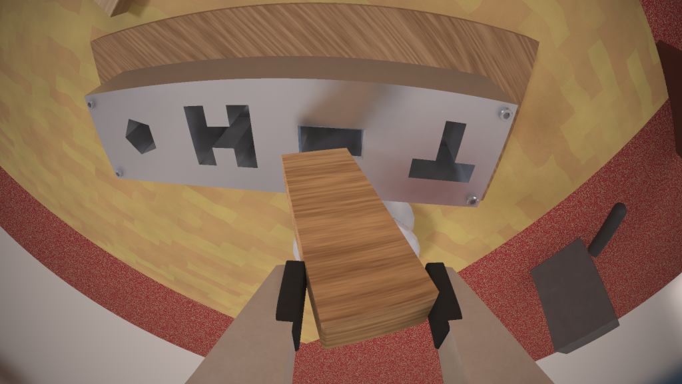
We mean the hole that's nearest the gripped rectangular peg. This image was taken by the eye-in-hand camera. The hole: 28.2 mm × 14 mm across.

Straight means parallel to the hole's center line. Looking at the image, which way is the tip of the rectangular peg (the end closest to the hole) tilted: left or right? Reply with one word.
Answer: left
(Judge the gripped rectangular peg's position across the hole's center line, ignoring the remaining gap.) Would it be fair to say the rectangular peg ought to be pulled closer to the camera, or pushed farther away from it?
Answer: pulled
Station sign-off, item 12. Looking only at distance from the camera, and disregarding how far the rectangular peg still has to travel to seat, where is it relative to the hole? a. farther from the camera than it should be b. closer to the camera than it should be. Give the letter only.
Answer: a
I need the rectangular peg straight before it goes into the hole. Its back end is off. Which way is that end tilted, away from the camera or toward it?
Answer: Toward the camera.
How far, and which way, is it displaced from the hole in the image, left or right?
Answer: 5.2 mm left
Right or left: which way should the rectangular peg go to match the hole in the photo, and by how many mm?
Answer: Right, 5.2 mm
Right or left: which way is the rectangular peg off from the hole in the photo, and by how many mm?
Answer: Left, 5.2 mm
